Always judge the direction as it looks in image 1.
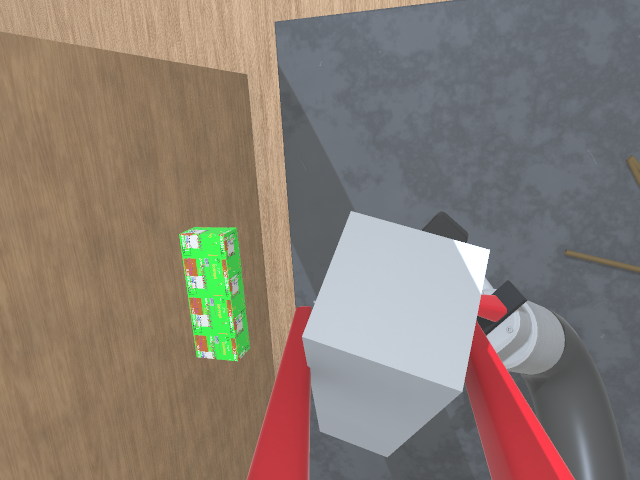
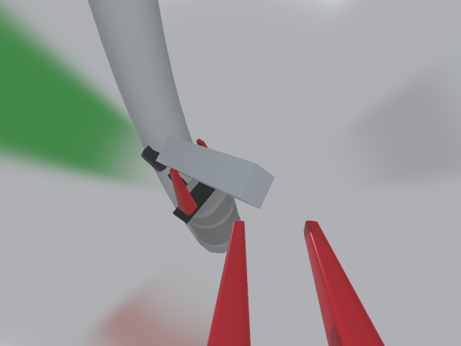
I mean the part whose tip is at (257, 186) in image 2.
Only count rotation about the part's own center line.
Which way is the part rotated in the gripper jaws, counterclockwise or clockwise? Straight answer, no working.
Clockwise
